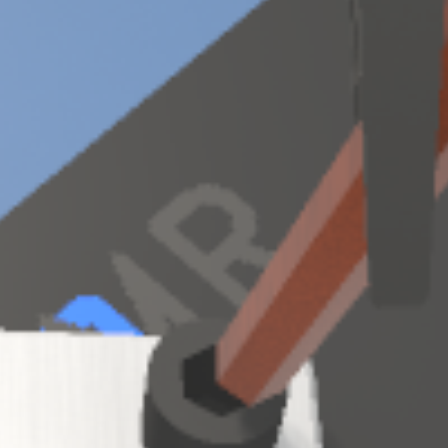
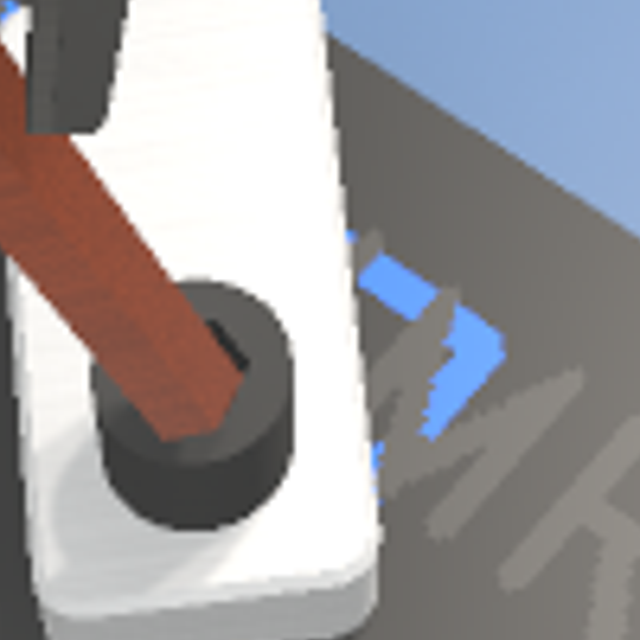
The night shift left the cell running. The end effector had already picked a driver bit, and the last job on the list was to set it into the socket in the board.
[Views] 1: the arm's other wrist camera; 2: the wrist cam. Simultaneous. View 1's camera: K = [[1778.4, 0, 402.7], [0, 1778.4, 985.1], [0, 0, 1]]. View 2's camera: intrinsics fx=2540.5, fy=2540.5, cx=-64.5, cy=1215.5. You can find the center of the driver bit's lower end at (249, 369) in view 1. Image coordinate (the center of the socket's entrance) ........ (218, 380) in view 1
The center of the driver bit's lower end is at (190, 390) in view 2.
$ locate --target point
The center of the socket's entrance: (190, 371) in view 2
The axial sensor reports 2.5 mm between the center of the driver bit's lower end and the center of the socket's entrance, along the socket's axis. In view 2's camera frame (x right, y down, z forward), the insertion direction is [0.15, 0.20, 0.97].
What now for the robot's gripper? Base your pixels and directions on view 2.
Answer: Tilt the driver bit's upper end 14.5 deg to the right and 6.0 deg further from the camera, pivoting on its tip. Twist it 3.2 deg anticlockwise, as seen from its upper end. Shift the driver bit 3.0 mm further from the camera. Then guide it straight in.
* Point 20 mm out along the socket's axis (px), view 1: (240, 261)
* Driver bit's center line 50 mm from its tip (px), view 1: (399, 158)
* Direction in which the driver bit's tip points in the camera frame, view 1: [-0.32, 0.01, 0.95]
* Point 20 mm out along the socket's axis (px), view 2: (176, 215)
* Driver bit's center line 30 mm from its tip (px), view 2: (52, 213)
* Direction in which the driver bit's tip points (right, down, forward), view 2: [0.38, 0.07, 0.92]
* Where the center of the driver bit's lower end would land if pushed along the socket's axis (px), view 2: (191, 408)
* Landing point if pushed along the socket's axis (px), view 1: (246, 382)

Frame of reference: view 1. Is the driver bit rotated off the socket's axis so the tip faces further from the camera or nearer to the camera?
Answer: Further

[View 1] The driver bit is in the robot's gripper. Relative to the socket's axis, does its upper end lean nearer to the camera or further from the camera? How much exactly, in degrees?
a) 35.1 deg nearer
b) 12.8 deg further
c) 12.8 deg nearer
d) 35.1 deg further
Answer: c
